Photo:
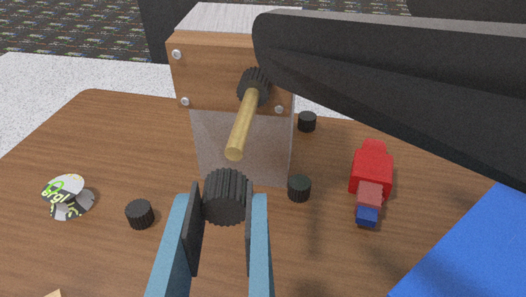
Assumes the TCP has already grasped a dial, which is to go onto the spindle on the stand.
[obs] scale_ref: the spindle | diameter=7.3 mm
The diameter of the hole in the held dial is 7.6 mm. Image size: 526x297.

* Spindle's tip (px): (233, 154)
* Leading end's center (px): (227, 183)
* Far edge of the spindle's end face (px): (231, 160)
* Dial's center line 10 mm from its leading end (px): (224, 204)
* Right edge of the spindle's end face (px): (242, 157)
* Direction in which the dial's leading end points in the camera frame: [0.00, -0.66, 0.75]
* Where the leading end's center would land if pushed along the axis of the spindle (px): (234, 161)
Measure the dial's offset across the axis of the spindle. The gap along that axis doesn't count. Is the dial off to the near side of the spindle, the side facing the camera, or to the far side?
far
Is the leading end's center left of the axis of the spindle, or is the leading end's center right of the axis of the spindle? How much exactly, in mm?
Right, 1.0 mm
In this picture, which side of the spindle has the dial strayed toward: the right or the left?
It has strayed toward the right.
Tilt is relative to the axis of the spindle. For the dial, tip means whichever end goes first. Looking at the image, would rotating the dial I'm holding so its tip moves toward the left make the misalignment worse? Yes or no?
Yes
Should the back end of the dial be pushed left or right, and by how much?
Left, 8°
